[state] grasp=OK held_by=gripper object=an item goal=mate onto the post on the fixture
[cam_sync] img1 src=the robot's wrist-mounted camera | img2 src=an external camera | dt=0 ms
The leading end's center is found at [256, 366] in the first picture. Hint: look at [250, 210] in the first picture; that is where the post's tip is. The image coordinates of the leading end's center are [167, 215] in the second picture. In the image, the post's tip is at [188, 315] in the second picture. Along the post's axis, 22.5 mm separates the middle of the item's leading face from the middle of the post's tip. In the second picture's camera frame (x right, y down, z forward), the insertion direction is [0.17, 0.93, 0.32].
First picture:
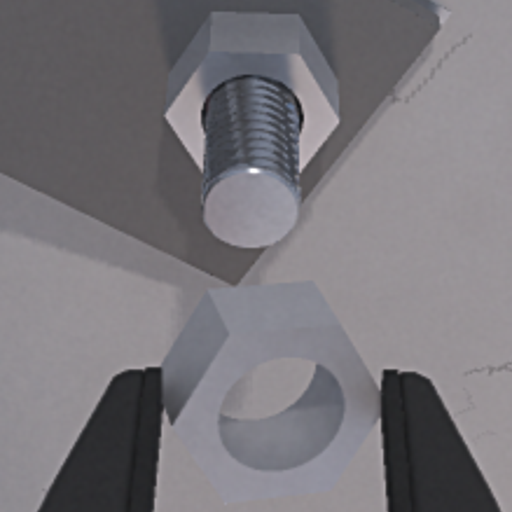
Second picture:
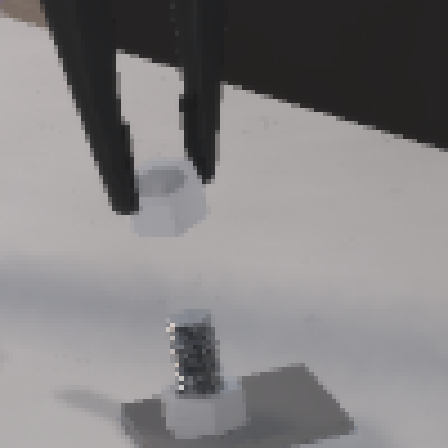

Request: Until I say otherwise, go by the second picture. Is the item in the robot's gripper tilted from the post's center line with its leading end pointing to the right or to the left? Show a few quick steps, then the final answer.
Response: Leading end at [167, 215]
10 mm back along its center line: [158, 176]
If it were straight, that would be at [159, 169]
The difference has a component of 2.5 px to the left
At about 4.83 px/mm, that's 2.5 / 4.83 = 0.5 mm
Its tail end leans asin(0.5 / 10) = 3° that way, so its leading end points to the right
Answer: Right
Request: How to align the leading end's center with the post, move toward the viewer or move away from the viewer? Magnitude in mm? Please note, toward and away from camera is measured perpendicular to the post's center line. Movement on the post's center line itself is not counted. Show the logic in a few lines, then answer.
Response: The second picture: leading end at [167, 215], post at [188, 315]
The first picture: leading end at [256, 366], post at [250, 210]
Let g be the gap along the axis, d the offset away from the second picture's camera, and s the offset to the right in the second picture
s ≈ -0.7 mm
In the second picture it looks 21.4 mm out along the axis: 0.96 g + 0.3 d = 21.4
In the first picture it looks 0.8 mm across the axis (right is positive): -0.65 d - 0.76 s = 0.8
Solving: g = 22.4 mm, d = -0.4 mm
Answer: Away, 0.4 mm
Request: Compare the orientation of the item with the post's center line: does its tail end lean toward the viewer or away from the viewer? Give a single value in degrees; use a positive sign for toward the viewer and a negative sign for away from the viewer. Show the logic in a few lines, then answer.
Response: If it were straight, the item would be seen about 75° from end-on
It's seen about 56° from end-on
Its tail end leans 75 - 56 = 19° toward the viewer, so its leading end points away from the viewer
Answer: 19
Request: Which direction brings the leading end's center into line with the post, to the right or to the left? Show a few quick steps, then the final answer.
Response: Leading end at [167, 215], post at [188, 315]
Gap along the axis ≈ 22.5 mm
Pushed straight on, it lands at [185, 317]
Its miss has a component of 3.5 px to the left
Scale that way ≈ 4.75 px/mm
Offset = 3.5 / 4.75 = 0.7 mm
Answer: Right
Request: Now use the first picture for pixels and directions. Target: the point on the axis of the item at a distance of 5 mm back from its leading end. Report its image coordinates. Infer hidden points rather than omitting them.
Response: [271, 394]
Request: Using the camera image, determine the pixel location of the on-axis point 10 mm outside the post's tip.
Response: [249, 274]
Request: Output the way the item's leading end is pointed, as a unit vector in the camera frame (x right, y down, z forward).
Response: [-0.26, -0.43, 0.87]
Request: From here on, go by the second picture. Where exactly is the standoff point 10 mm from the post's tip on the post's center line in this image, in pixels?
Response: [180, 271]
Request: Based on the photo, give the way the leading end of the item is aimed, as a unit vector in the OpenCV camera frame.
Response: [0.19, 0.77, 0.61]
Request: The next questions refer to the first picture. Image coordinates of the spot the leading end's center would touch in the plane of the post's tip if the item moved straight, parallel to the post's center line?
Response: [258, 212]
